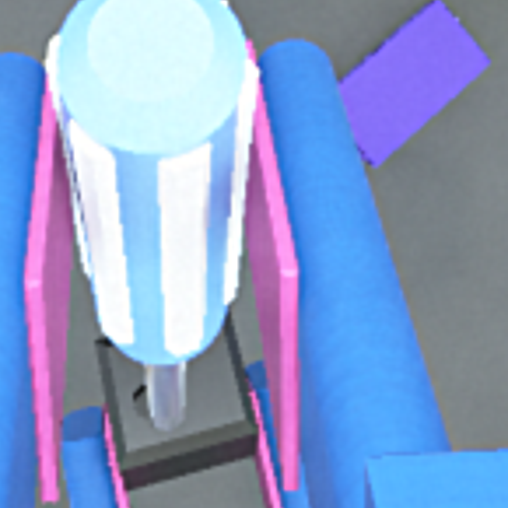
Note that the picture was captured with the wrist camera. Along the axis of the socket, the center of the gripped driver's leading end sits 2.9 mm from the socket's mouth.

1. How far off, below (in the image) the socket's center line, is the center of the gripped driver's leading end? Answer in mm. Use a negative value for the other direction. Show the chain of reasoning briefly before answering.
Tip at (166, 412), socket at (150, 400)
Gap along the axis ≈ 2.9 mm
Pushed straight in, it lands at (167, 415)
Its miss has a component of 15.8 px toward the bottom of the picture
Scale that way ≈ 6.85 px/mm
Offset = 15.8 / 6.85 = 2.3 mm
Answer: 2.3
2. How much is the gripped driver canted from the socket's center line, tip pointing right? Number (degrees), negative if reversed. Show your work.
Tip at (166, 412)
50 mm back along its center line: (162, 322)
If it were straight, that would be at (157, 347)
The difference has a component of 6.0 px right
At about 7.37 px/mm, that's 6.0 / 7.37 = 0.8 mm
Its rear end leans asin(0.8 / 50) = 1° that way, so its tip points left
Answer: -1
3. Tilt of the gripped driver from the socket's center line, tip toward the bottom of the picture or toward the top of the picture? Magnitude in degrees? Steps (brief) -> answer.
Tip at (166, 412)
50 mm back along its center line: (162, 322)
If it were straight, that would be at (157, 347)
The difference has a component of 25.2 px toward the top of the picture
At about 8.29 px/mm, that's 25.2 / 8.29 = 3.0 mm
Its rear end leans asin(3.0 / 50) = 3° that way, so its tip points toward the bottom of the picture
Answer: down, 3°
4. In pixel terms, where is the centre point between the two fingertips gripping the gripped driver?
(154, 133)
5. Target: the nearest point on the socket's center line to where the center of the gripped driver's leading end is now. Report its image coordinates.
(150, 397)
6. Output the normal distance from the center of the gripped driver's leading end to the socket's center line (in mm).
3.6 mm
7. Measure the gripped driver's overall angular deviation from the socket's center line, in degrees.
4°
